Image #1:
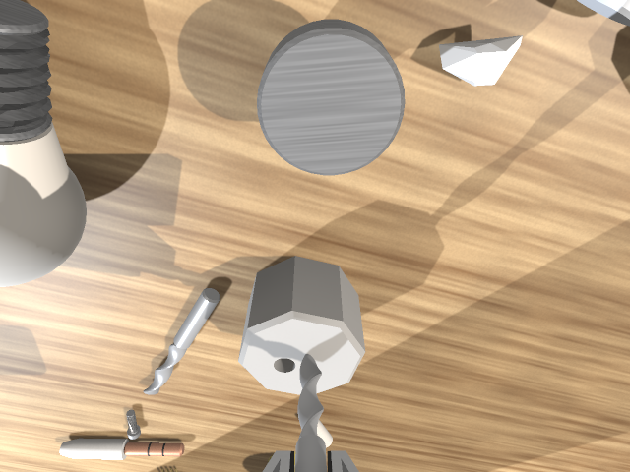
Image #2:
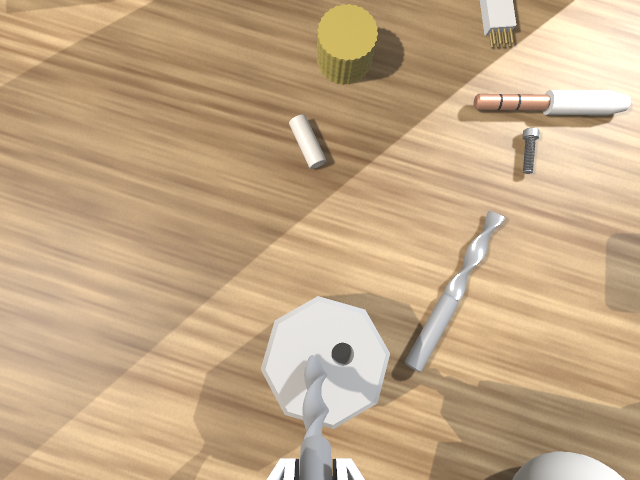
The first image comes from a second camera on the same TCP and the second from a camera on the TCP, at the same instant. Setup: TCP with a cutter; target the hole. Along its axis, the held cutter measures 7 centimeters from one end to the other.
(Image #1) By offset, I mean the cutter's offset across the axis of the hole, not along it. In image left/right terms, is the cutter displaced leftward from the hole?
No

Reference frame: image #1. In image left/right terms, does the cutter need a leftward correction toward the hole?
Yes

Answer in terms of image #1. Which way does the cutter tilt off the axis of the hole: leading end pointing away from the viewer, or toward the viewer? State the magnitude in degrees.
21 degrees away

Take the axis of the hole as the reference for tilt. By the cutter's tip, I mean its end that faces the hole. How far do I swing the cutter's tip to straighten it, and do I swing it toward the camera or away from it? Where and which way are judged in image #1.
21°, toward the camera

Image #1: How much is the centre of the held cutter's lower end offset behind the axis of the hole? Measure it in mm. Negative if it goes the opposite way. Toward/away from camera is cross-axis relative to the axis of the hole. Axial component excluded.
-3.4

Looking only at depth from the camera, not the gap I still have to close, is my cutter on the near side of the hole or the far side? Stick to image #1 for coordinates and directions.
It's on the near side.
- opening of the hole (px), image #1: (284, 365)
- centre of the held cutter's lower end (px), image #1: (310, 362)
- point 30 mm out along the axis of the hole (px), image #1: (278, 452)
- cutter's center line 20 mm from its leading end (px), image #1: (310, 399)
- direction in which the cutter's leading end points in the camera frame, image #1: [0.00, -0.24, 0.97]
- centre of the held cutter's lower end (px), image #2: (315, 364)
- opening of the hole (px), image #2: (342, 354)
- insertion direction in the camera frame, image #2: [-0.01, 0.12, 0.99]
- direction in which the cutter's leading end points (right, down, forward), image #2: [0.00, -0.24, 0.97]
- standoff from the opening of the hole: 1.3 mm
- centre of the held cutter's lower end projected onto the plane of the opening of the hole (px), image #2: (315, 363)
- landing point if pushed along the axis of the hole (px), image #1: (310, 359)
